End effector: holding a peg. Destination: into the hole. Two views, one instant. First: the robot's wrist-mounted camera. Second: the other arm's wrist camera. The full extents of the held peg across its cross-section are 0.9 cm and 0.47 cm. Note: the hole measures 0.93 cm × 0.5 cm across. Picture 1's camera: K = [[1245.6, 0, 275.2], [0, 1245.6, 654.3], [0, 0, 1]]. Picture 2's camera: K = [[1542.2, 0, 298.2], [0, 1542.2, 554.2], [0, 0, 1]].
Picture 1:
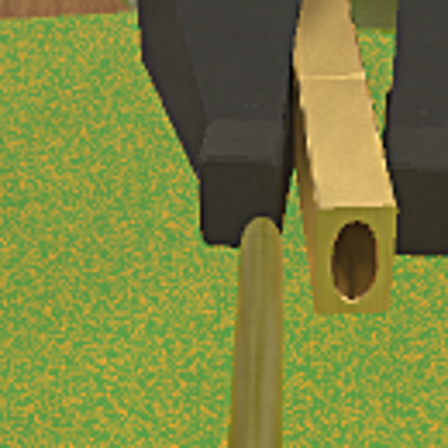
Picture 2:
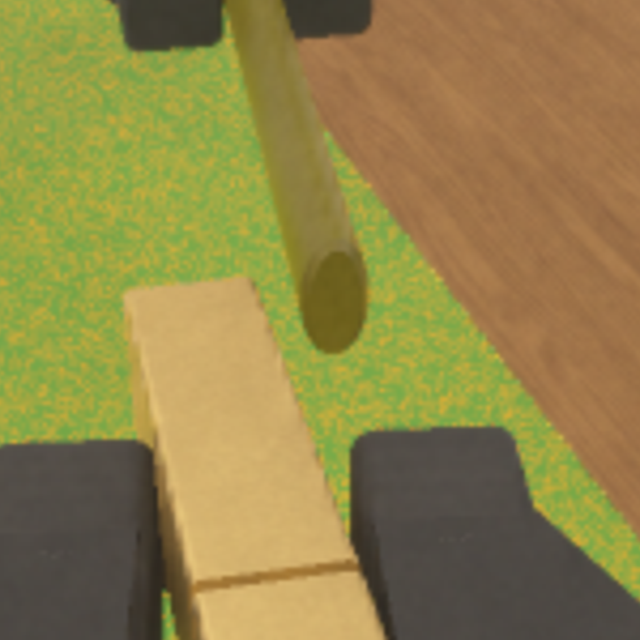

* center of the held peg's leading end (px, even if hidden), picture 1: [262, 255]
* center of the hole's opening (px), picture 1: [354, 262]
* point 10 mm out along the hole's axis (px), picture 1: [364, 316]
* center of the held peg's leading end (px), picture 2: [336, 302]
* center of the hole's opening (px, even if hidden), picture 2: [194, 370]
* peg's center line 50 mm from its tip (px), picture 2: [253, 5]
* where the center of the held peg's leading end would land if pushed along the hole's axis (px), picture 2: [343, 319]
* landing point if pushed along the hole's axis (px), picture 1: [261, 244]
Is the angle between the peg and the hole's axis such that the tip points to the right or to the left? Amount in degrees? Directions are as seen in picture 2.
left, 5°
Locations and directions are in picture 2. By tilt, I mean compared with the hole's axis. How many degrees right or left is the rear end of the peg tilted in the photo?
5° right.
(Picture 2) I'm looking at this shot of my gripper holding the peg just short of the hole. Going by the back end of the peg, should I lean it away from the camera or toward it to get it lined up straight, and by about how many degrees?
Away from the camera, 2°
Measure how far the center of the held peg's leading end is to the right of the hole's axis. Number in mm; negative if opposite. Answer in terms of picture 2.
10
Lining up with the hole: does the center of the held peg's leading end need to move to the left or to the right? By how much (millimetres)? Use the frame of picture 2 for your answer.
left, 10 mm
